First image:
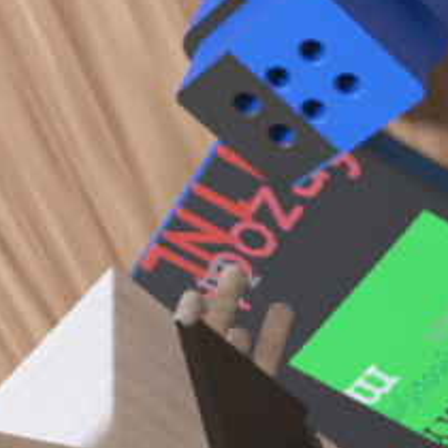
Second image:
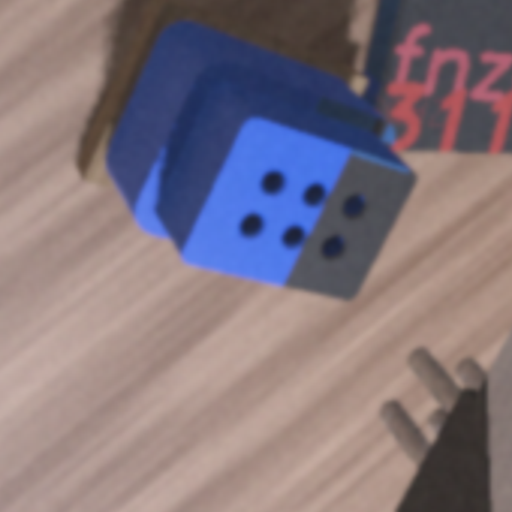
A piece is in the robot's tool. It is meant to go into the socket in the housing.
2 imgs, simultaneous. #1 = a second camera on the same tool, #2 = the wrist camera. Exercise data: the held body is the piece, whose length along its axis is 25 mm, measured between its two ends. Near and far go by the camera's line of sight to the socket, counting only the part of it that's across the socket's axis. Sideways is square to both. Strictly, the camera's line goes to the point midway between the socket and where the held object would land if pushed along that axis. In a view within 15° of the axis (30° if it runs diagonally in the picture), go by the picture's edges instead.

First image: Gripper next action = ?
It's lined up and straight, so push it straight in.
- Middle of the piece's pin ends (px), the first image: [217, 318]
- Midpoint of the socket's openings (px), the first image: [296, 95]
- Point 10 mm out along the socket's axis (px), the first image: [275, 154]
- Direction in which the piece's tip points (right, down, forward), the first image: [0.36, -0.61, 0.71]
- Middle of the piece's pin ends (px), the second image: [451, 392]
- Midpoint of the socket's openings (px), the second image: [305, 215]
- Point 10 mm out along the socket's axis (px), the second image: [343, 262]
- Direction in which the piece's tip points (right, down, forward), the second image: [-0.49, -0.45, 0.75]
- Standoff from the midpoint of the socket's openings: 32.0 mm
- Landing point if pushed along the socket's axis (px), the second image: [305, 215]
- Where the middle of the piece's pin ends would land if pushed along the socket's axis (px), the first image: [296, 95]
